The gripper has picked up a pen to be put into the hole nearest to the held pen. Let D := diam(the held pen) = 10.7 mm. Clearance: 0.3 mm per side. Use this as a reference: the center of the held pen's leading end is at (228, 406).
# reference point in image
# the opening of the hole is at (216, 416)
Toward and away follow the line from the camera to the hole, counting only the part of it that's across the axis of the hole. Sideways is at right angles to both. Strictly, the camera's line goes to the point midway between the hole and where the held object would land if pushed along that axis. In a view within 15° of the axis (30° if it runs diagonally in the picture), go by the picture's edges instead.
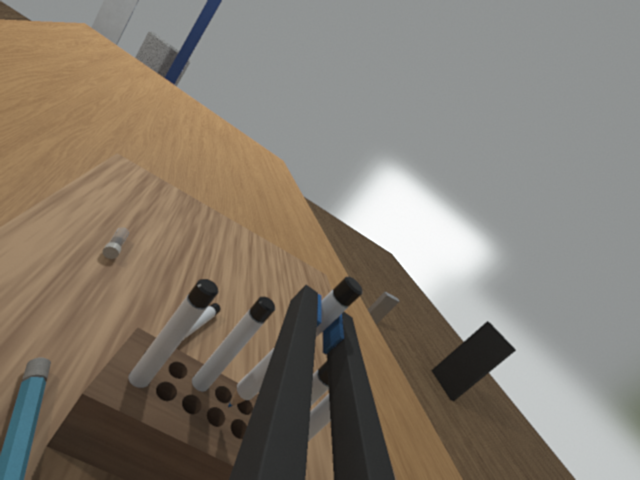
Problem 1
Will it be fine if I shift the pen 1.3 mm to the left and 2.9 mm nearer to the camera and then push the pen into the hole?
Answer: No. Tilt the pen's back end 3 degrees to the left, pivoting on its leading end. Then make that move, and guide it straight in.
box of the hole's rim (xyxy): [206, 406, 225, 426]
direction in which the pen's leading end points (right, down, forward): [-0.64, 0.70, 0.31]
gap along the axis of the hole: 8.0 mm
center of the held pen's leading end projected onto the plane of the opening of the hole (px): (220, 415)
